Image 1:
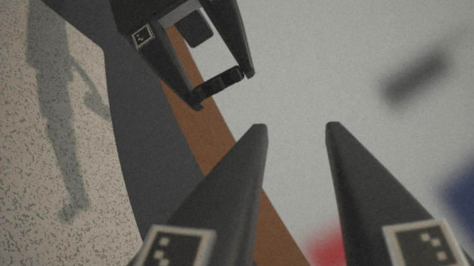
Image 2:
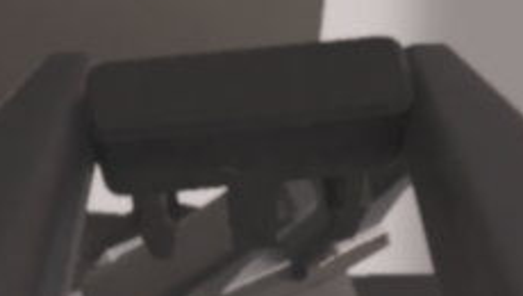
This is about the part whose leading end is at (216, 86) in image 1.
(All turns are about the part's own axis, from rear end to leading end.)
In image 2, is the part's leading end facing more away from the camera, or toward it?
away
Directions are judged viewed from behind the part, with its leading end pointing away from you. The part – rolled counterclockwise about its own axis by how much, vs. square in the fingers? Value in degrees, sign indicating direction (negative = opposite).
5
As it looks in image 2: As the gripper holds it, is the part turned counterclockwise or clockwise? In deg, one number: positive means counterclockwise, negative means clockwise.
5
